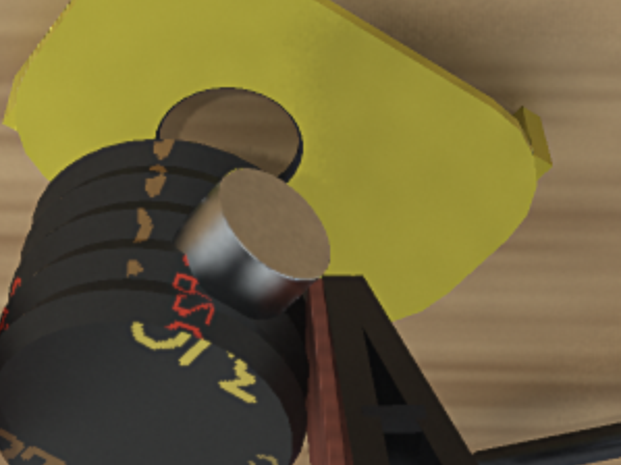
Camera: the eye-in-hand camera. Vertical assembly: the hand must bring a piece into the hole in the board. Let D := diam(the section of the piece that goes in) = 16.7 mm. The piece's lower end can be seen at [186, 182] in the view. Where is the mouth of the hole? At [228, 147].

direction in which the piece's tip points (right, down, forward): [0.12, -0.56, 0.82]
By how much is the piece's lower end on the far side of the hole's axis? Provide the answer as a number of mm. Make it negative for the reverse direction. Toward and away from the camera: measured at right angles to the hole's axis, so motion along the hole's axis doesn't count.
-3.2
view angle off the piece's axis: 40°
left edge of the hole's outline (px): [158, 143]
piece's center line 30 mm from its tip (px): [147, 383]
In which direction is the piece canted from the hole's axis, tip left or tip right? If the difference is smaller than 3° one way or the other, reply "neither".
right
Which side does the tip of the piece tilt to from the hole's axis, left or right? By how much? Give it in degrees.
right, 4°
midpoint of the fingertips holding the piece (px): [150, 331]
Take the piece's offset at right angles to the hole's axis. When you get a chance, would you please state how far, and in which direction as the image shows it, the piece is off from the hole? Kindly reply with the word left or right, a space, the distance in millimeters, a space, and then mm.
left 4.6 mm
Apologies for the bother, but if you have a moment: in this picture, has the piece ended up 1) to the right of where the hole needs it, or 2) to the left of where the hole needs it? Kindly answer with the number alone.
2
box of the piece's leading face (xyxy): [134, 140, 238, 222]
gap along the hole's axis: 10.9 mm
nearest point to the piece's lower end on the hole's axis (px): [225, 207]
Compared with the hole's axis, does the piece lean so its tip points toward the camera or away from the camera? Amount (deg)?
0°
